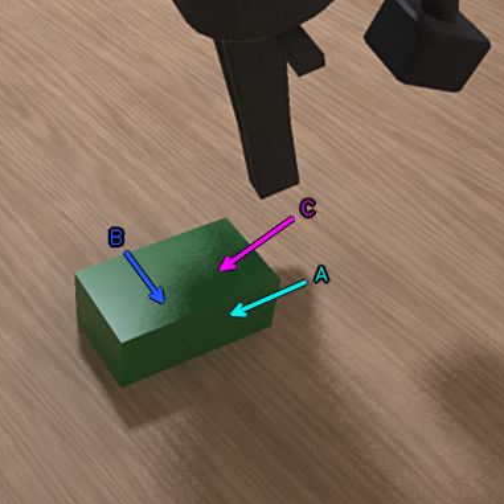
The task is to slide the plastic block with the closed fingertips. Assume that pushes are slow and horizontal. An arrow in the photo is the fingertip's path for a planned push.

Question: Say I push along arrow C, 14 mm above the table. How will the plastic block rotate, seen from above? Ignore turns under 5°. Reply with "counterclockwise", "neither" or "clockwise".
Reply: neither
